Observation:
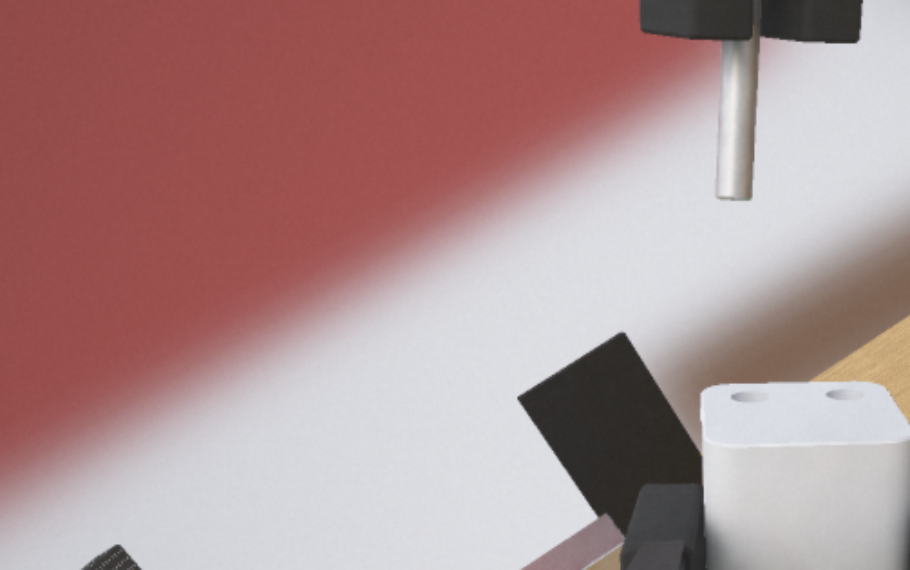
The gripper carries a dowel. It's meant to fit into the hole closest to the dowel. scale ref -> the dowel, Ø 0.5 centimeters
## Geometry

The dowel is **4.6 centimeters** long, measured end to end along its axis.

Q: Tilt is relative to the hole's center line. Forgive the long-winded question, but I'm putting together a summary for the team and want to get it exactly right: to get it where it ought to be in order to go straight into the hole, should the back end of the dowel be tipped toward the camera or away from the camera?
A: Toward
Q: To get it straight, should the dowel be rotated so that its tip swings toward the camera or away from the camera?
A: Away from the camera
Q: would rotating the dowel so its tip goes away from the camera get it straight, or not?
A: yes
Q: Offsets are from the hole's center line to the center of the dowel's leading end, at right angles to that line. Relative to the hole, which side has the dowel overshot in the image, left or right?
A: Left
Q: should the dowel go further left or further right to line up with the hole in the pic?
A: further right
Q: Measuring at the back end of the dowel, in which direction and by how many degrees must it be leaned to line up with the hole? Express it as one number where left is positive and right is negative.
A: +4°
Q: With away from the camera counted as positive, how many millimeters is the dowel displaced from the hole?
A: -3 mm
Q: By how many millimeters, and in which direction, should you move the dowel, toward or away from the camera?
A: 3 mm away from the camera
